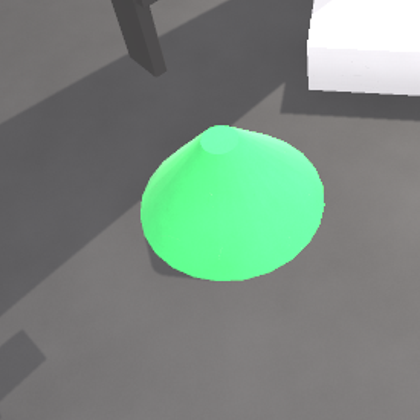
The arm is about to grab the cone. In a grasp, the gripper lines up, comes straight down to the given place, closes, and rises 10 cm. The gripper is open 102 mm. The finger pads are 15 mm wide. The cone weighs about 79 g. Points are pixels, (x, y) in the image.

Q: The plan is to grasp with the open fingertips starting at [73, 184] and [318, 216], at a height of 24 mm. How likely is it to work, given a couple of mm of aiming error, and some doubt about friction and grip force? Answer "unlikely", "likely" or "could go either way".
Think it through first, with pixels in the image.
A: Way in: clear.
The fingers overlap it by 12 mm from their tips.
They meet a corner or a slope.
That's too steep for friction to hold.
Answer: unlikely
